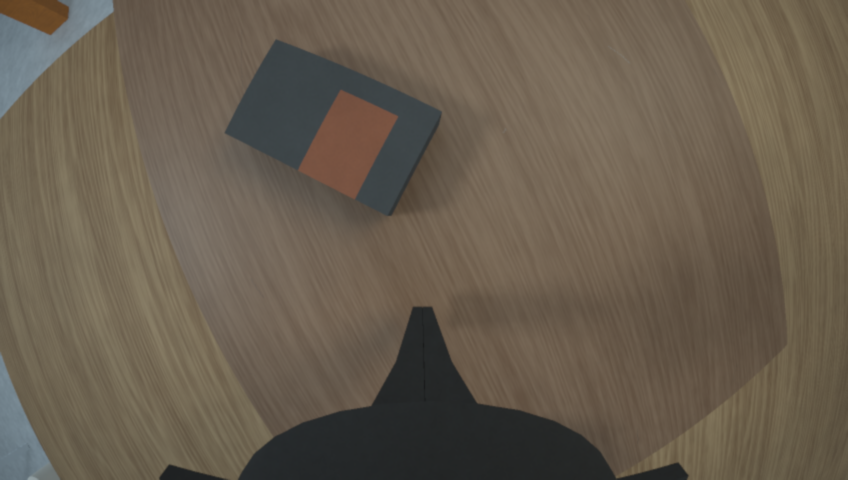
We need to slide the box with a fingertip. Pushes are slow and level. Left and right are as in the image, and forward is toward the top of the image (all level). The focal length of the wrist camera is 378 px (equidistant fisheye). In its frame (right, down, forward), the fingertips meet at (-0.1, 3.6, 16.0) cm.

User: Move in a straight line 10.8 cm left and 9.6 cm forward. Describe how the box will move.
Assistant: It slides along with almost no turn.

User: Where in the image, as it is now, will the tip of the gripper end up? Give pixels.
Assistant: (197, 114)

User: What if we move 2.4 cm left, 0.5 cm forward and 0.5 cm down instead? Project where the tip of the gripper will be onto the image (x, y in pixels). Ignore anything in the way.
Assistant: (367, 309)
